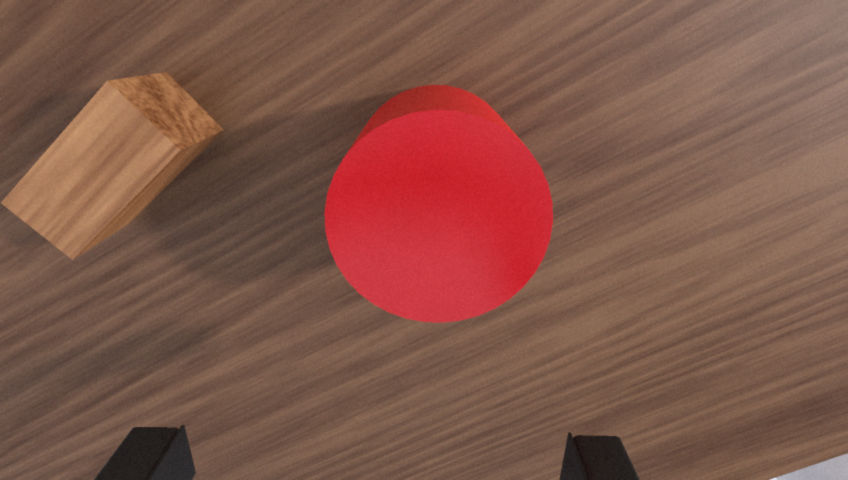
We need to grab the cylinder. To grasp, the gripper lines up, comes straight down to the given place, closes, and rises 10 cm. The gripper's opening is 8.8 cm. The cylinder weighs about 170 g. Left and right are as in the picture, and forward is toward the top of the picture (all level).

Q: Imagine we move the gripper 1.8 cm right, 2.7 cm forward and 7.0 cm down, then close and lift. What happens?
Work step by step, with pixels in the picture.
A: Open fingertips: (317, 230) and (570, 235)
Their height above the table: 3.2 cm
Way in: clear.
The fingers overlap it by 3.1 cm from their tips.
Width at the pads: 6.0 cm
Once gripped, the pads press on it about 15° from head-on.
Weight: about 170 g
Center of mass: (436, 191), 1.5 cm horizontally from the middle of where it's gripped
The pads can hold that.
Answer: It's held firmly, and lifts cleanly.

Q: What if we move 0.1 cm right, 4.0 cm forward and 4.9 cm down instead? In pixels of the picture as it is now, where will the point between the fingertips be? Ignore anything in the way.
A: (390, 219)
